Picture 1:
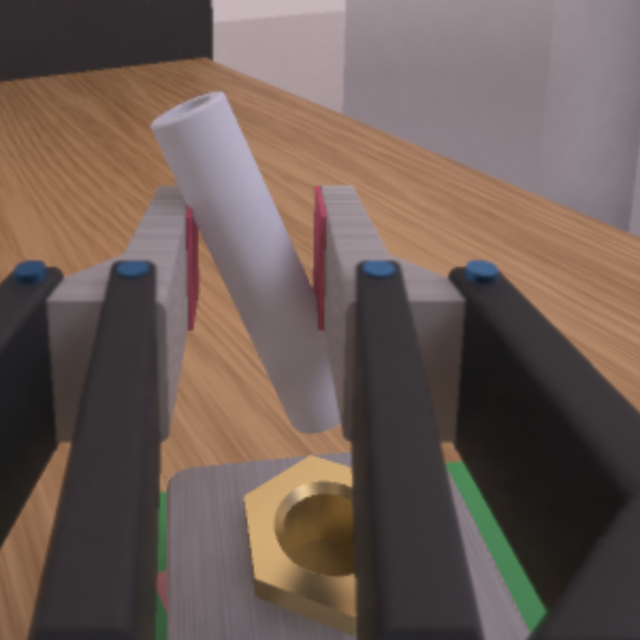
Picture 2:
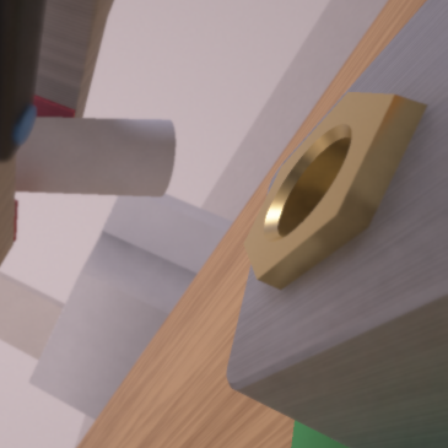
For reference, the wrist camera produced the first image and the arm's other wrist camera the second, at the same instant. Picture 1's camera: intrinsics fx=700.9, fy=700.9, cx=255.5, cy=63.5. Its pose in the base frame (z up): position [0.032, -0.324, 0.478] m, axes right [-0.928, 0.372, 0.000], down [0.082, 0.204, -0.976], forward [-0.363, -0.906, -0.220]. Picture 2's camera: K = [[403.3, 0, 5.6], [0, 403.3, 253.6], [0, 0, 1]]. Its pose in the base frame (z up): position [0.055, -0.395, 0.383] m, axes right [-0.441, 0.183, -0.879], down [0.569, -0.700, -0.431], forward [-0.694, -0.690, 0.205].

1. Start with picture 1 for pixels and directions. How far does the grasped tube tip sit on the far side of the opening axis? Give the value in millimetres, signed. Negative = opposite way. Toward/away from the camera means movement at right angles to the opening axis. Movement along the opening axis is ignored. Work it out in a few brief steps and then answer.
Picture 1: tip at [324, 405], opening at [329, 525]
Picture 2: tip at [163, 159], opening at [302, 185]
Let g be the gap along the axis, d the offset away from picture 1's camera, and s the offset to the right in picture 1
s ≈ -1.6 mm
In picture 1 it looks 20.2 mm out along the axis: 0.7 g + 0.72 d = 20.2
In picture 2 it looks 23.3 mm out along the axis: 0.96 g + 0.22 d + 0.19 s = 23.3
Solving: g = 23.4 mm, d = 5.3 mm
Answer: 5.3
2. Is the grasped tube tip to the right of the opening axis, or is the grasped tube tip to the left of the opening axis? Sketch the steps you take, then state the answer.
Tip at [324, 405], opening at [329, 525]
Gap along the axis ≈ 23.5 mm
Pushed straight in, it lands at [321, 502]
Its miss has a component of 8.1 px to the left
Scale that way ≈ 4.93 px/mm
Offset = 8.1 / 4.93 = 1.6 mm
Answer: Left
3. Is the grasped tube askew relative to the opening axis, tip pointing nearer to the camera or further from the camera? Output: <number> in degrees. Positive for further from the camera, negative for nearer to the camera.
-1
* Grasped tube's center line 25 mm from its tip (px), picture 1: [274, 298]
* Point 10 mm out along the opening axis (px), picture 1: [330, 483]
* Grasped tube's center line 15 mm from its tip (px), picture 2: [87, 157]
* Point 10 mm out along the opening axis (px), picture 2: [246, 163]
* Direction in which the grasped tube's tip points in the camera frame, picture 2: [0.99, 0.05, -0.09]
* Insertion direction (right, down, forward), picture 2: [0.88, 0.43, -0.21]
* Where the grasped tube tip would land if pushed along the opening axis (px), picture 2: [282, 206]
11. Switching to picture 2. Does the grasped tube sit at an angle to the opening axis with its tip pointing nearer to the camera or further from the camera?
Further
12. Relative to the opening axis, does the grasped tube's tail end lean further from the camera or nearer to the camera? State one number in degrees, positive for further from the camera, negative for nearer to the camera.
-15
